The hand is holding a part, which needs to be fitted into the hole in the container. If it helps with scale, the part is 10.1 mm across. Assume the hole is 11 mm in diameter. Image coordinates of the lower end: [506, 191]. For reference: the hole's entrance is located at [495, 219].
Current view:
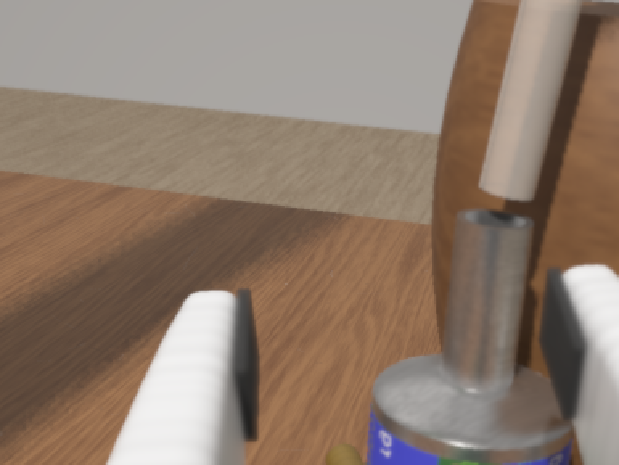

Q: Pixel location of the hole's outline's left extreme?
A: [464, 215]
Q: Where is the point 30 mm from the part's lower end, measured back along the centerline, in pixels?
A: [545, 26]
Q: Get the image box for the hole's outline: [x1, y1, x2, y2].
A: [464, 210, 525, 228]
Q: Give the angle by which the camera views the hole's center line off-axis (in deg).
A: 75°
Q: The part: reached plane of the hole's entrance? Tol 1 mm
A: no
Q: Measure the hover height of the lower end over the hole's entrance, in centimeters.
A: 0.45 cm
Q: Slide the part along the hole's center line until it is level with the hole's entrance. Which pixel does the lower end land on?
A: [503, 215]
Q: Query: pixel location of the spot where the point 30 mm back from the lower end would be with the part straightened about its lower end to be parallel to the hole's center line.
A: [527, 23]
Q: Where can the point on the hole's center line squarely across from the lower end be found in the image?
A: [497, 194]
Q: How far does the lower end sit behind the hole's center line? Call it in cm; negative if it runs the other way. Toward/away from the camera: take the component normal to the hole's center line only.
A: 0.34
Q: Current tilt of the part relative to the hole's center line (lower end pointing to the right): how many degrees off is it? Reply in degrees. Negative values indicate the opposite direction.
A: -6
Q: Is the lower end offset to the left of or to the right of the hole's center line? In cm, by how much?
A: right, 0.14 cm
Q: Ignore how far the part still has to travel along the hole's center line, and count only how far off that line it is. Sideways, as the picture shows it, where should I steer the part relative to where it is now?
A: Further left
